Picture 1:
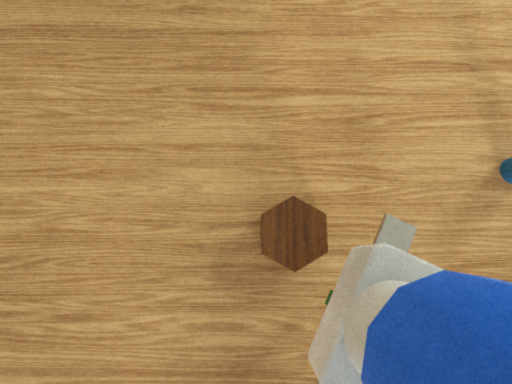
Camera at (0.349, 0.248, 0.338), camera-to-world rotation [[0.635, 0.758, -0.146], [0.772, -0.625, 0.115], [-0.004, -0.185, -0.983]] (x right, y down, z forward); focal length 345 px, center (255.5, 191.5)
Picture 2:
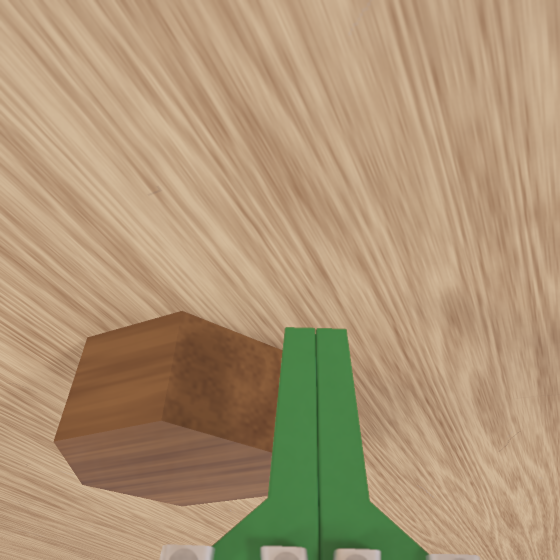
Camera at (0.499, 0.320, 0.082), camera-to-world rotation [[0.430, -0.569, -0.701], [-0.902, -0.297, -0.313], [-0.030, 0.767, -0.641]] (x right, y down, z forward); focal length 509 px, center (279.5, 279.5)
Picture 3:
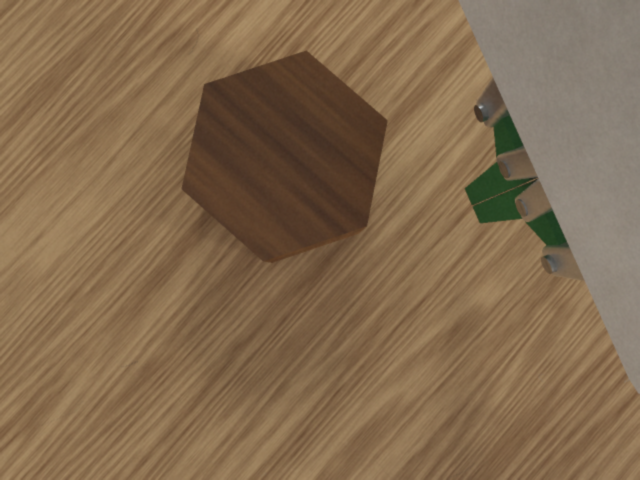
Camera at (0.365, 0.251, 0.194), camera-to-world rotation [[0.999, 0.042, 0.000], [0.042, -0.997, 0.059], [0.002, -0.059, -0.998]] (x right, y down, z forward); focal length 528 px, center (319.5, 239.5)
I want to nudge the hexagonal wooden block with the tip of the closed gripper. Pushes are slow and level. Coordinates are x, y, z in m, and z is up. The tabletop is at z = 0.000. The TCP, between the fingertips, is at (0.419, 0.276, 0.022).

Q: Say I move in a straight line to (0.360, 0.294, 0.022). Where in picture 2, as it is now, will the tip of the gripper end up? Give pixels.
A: (158, 424)

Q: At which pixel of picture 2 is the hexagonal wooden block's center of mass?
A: (181, 418)

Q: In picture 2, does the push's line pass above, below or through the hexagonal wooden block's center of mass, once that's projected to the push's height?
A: Above it

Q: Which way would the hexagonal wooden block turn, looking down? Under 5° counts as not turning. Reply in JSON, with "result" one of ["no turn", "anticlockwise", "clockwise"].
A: {"result": "anticlockwise"}

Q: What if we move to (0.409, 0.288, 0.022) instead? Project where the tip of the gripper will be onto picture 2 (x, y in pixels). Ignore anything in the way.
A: (243, 348)

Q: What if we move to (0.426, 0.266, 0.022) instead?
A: (371, 336)

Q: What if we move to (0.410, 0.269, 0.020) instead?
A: (324, 356)

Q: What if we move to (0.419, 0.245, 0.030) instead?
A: (436, 405)

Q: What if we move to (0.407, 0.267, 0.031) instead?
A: (326, 408)

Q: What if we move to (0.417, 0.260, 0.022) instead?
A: (373, 363)
